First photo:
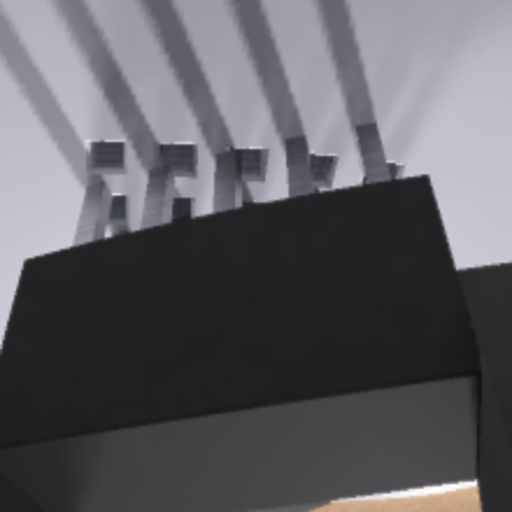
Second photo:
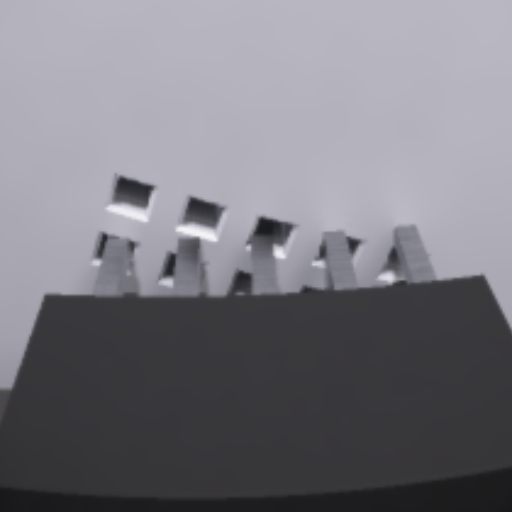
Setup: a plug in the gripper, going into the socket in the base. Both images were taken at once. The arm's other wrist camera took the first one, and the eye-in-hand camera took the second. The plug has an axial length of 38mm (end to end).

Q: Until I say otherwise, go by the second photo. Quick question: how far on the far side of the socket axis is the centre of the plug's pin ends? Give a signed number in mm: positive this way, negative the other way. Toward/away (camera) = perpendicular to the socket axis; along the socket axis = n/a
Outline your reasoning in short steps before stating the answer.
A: The second photo: leading end at (263,271), socket at (260,264)
The first photo: leading end at (237,185), socket at (242,190)
Let g be the gap along the axis, d the offset away from the second photo's camera, and s the offset to the right in the second photo
s ≈ 0.3 mm
In the second photo it looks 0.9 mm out along the axis: 0.59 g + 0.81 d = 0.9
In the first photo it looks -0.6 mm out along the axis: 0.62 g - 0.76 d + 0.2 s = -0.6
Solving: g = 0.2 mm, d = 1.0 mm
Answer: +1.0
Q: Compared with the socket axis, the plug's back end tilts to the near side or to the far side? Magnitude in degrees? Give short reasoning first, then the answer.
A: If it were straight, the plug would be seen about 37° from end-on
It's seen about 37° from end-on
Its back end leans 37 - 37 = 0°
Answer: 0°
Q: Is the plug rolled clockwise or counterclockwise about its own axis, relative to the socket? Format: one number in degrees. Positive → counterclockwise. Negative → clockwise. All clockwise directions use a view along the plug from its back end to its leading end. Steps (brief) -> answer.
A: Across its leading end, its midline runs from (113,273) to (413,260)
Matched to the socket, that would run from (116,231) to (402,300)
So it's rolled about 20° counterclockwise
Answer: +20
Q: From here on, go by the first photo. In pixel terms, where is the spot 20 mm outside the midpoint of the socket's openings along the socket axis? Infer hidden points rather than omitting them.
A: (242,314)
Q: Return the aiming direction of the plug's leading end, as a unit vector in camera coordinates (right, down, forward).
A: [-0.01, -0.85, 0.53]
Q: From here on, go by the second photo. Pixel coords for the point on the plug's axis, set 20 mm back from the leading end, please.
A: (271,395)
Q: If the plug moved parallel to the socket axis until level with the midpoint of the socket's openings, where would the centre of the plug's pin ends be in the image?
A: (263,271)
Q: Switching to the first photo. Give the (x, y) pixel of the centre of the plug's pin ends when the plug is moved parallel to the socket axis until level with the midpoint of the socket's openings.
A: (237,185)
